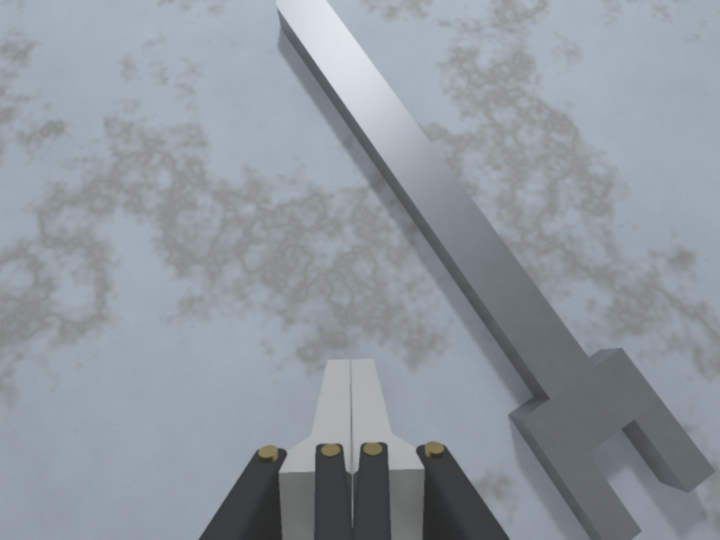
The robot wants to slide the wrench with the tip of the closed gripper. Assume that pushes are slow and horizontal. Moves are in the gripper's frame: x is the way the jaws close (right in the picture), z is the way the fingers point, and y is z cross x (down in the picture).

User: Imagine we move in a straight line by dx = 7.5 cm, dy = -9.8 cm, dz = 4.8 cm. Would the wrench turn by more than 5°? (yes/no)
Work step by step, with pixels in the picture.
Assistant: The push goes from (351, 386) to (507, 140).
In the picture, it goes mostly up.
The center of mass is at (460, 237).
The push's line passes left of the center of mass.
Pushing up, left of the center of mass, turns it clockwise.
Answer: yes

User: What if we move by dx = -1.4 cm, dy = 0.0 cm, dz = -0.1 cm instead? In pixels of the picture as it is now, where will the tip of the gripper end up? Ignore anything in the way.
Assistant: (314, 387)
